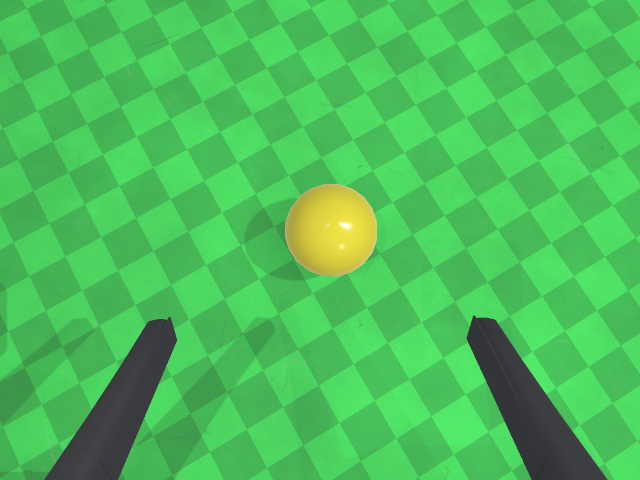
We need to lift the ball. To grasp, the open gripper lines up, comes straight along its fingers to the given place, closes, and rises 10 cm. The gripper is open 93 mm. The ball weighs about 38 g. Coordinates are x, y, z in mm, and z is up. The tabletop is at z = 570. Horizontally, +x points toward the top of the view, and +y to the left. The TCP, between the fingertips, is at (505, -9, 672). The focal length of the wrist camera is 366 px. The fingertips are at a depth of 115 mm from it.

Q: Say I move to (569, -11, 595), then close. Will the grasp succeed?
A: Yes
